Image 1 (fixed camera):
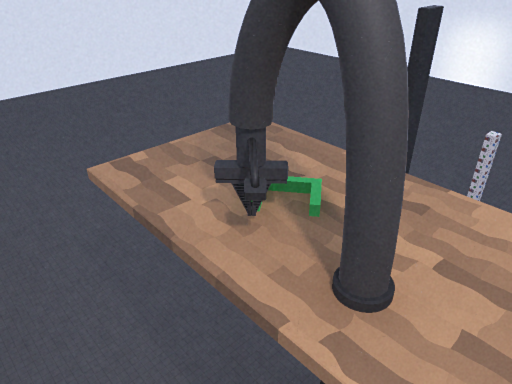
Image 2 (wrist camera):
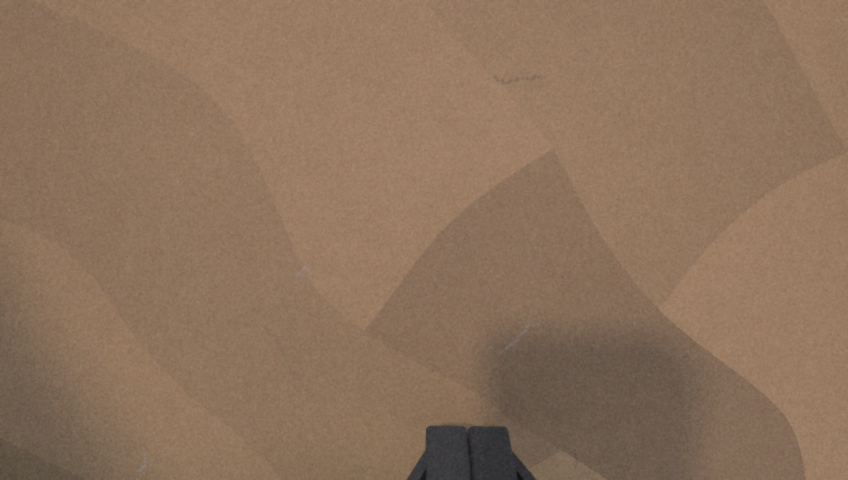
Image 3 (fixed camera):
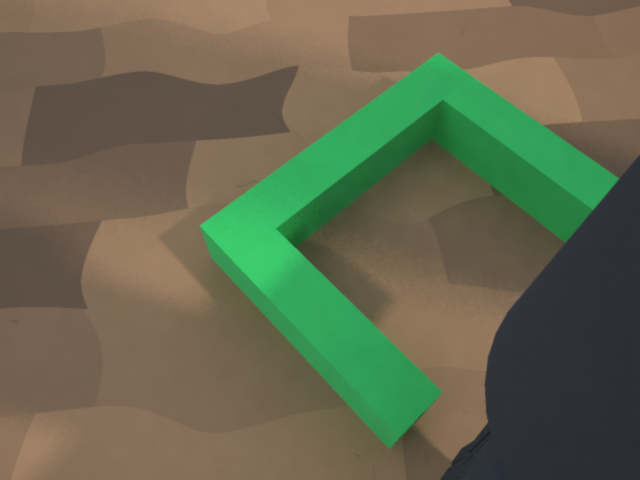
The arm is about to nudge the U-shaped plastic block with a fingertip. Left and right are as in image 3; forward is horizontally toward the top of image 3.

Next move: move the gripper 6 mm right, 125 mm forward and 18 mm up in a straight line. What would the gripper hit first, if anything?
The U-shaped plastic block
